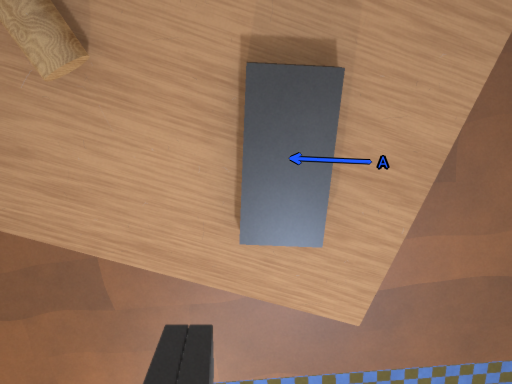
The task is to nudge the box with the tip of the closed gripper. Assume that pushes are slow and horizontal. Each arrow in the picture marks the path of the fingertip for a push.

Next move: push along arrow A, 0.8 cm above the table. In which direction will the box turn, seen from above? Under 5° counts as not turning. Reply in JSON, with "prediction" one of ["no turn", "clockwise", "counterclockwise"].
{"prediction": "no turn"}

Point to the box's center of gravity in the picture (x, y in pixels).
(286, 159)
